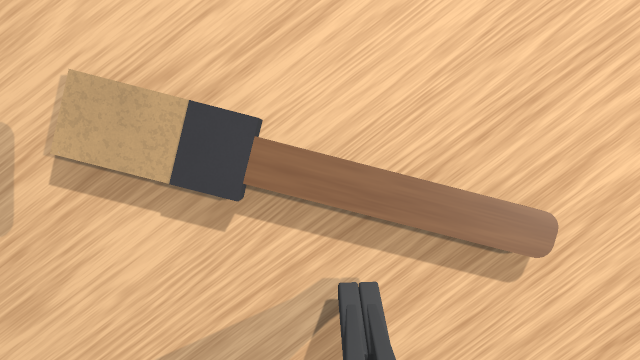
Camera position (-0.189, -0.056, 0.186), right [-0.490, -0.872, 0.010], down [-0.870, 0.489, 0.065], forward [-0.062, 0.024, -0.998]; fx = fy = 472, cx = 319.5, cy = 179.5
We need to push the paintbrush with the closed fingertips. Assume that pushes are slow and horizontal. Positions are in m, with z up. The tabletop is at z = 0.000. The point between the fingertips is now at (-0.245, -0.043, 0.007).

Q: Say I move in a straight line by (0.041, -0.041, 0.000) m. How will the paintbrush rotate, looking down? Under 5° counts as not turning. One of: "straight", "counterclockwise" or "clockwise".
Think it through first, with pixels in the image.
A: The push goes from (357, 291) to (399, 146).
In the image, it goes mostly up.
The center of mass is at (278, 166).
The push's line passes right of the center of mass.
Pushing up, right of the center of mass, turns it counterclockwise.
Answer: counterclockwise

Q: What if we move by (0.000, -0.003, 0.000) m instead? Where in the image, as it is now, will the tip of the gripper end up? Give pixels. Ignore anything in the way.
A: (363, 287)
